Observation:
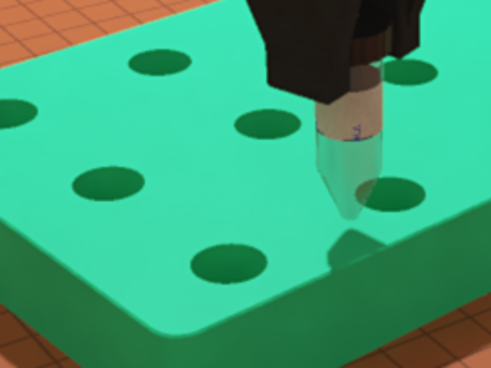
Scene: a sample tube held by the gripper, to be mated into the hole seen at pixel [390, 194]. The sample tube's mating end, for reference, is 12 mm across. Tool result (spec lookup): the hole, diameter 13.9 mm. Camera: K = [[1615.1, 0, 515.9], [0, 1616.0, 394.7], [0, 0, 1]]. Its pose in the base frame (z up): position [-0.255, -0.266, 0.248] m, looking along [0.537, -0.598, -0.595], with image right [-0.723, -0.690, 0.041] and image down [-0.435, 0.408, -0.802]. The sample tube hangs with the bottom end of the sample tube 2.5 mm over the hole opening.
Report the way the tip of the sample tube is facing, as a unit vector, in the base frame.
[0.03, -0.01, -1.00]
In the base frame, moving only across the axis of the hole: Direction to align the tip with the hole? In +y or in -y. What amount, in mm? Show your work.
Move right ≈ 7.7 mm, along [-0.67, -0.75, 0.00]
Move away from the camera ≈ 12.7 mm, along [0.75, -0.67, 0.00]
y: 7.7 × -0.75 + 12.7 × -0.67 = -14.3 mm
Answer: -y, 14.3 mm
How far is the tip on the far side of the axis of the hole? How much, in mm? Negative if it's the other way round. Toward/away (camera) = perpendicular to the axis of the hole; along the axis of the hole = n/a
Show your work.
Tip at (349, 216), hole at (390, 194)
Gap along the axis ≈ 2.5 mm
Pushed straight in, it lands at (350, 228)
Its miss has a component of 33.6 px toward the camera
Scale that way ≈ 2.65 px/mm
Offset = 33.6 / 2.65 = 12.7 mm
Answer: -12.7
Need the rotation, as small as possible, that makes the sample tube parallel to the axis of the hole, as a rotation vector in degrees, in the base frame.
[0, 2, 0]
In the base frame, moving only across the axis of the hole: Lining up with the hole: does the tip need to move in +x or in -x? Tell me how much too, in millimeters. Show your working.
Move right ≈ 7.7 mm, along [-0.67, -0.75, 0.00]
Move away from the camera ≈ 12.7 mm, along [0.75, -0.67, 0.00]
x: 7.7 × -0.67 + 12.7 × 0.75 = 4.4 mm
Answer: +x, 4.4 mm
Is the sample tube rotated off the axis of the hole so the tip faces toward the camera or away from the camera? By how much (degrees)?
Away, 1°
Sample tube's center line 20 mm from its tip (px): (349, 120)
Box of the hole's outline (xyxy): [354, 176, 426, 212]
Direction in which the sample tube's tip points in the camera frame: [-0.06, 0.79, 0.61]
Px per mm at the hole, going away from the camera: 2.6
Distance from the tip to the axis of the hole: 14.8 mm
